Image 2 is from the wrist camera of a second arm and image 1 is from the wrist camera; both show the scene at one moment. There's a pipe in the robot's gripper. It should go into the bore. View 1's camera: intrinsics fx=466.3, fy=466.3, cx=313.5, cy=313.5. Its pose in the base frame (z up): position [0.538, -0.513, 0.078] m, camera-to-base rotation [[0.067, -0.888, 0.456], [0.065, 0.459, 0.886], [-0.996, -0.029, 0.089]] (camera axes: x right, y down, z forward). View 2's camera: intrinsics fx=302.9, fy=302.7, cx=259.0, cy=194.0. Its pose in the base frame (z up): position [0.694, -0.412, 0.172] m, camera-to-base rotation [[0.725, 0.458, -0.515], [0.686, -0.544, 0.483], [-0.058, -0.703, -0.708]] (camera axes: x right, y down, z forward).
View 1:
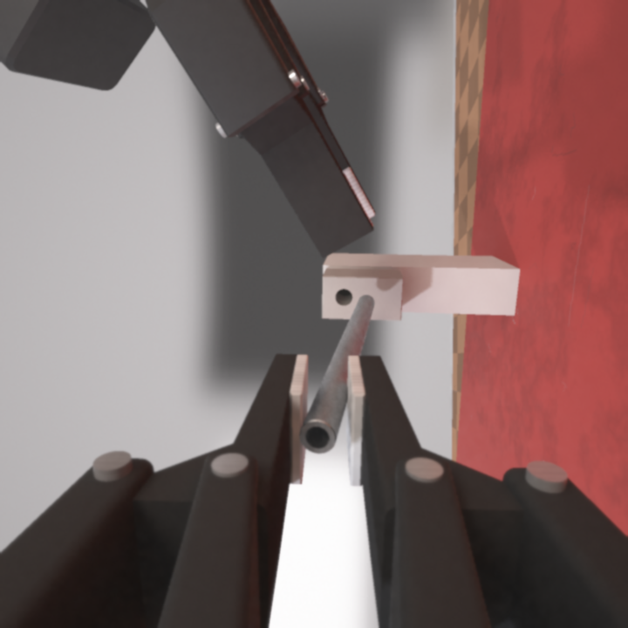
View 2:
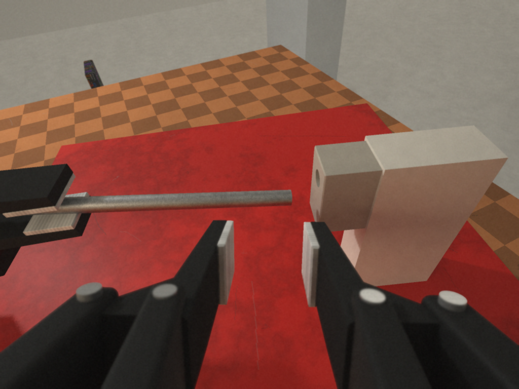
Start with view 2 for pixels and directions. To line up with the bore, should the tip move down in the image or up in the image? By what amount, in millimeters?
Up, 7.3 mm
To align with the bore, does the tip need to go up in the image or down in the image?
Up
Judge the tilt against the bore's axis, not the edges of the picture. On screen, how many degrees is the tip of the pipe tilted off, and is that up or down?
4°, down
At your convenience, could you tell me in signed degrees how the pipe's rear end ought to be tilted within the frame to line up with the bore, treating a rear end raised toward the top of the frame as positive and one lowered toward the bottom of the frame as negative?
-4°
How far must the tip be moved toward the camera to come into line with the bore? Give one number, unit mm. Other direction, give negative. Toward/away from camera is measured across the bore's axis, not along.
6.7
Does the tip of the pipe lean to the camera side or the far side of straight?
It leans to the far side, by 4°.
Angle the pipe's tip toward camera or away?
toward
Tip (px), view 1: (366, 303)
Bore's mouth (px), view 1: (343, 297)
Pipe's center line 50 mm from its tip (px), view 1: (353, 337)
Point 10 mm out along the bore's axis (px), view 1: (343, 302)
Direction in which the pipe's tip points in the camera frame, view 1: [0.19, -0.24, 0.95]
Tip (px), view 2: (290, 197)
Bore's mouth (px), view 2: (317, 178)
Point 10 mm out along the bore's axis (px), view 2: (294, 180)
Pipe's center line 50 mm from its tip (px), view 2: (178, 201)
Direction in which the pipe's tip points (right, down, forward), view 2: [1.00, -0.03, 0.09]
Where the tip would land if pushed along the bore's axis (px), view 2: (316, 195)
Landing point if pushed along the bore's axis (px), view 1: (365, 297)
